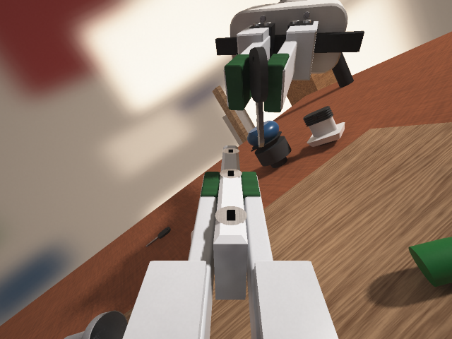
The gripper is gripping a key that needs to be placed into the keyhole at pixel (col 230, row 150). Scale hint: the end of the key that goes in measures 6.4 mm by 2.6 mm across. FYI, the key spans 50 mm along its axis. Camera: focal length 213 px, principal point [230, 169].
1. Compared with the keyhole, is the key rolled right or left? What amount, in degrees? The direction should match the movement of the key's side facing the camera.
Can't tell exactly from this view: probably between 11° left and 31° right. A closer look or another angle would help.
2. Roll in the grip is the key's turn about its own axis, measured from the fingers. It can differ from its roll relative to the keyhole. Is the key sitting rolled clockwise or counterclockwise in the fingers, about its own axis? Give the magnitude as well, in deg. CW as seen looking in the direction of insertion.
Unclear from this view: somewhere between 2° counterclockwise and 44° counterclockwise. I'd look again from closer, or from another side.
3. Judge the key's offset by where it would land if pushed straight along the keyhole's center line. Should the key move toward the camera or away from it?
away
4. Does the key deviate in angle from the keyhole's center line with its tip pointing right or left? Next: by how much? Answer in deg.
Right, 6°
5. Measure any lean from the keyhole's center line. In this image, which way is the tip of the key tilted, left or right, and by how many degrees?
Right, 6 degrees
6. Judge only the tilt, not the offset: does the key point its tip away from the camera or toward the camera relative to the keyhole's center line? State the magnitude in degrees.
Away, 2°
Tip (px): [261, 146]
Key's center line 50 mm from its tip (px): [256, 48]
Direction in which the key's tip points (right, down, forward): [0.11, 0.90, 0.43]
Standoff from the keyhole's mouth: 12.0 mm
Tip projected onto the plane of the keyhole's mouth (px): [259, 165]
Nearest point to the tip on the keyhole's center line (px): [230, 134]
